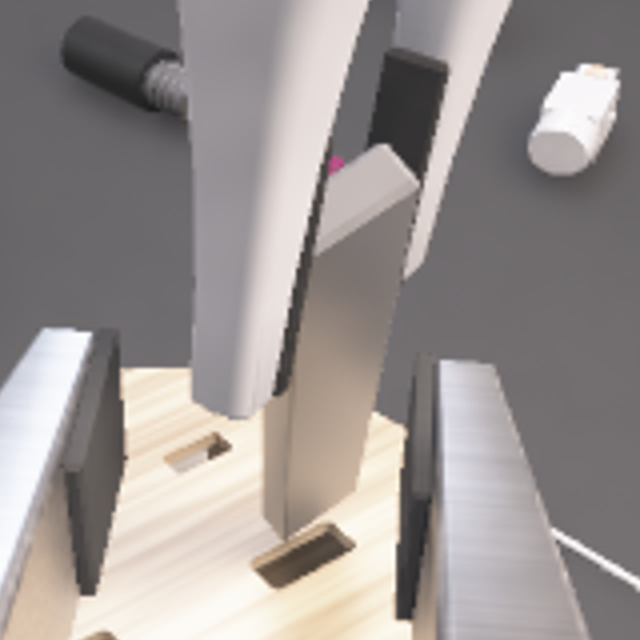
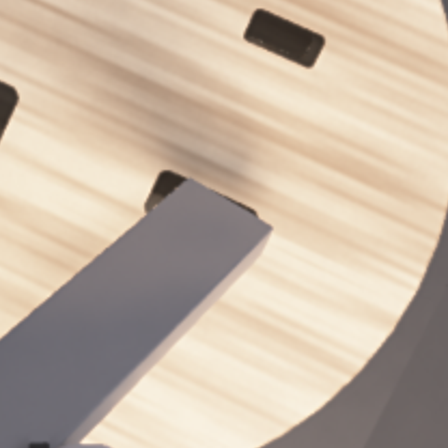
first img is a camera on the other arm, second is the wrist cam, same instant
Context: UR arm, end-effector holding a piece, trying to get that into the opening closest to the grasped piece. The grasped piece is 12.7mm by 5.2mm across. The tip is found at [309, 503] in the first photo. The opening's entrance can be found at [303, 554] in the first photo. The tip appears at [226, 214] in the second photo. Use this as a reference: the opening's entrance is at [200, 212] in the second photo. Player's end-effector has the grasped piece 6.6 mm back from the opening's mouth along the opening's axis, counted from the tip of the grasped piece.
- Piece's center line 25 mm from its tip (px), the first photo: [315, 440]
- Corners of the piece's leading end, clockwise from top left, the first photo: [265, 515], [334, 467], [352, 490], [283, 539]
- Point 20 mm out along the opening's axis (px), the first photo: [306, 446]
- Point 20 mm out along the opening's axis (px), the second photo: [199, 242]
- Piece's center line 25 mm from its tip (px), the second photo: [137, 297]
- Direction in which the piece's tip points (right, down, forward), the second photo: [0.58, -0.31, 0.76]
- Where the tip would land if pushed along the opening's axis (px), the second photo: [225, 205]
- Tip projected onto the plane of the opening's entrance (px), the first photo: [308, 536]
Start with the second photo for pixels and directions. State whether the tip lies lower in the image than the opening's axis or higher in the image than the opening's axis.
Higher
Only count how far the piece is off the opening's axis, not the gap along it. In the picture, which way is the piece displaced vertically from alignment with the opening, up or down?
Up
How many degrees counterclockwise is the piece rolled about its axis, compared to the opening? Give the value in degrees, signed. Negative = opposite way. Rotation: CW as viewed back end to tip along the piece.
0.2
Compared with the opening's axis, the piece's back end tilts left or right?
Left
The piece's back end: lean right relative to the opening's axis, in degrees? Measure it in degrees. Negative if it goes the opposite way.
-24.4
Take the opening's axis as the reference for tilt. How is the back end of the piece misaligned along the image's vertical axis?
Tilted down
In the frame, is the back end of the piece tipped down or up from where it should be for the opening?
down
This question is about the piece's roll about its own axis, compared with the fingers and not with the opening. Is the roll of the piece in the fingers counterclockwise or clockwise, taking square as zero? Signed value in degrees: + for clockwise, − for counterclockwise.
19.0
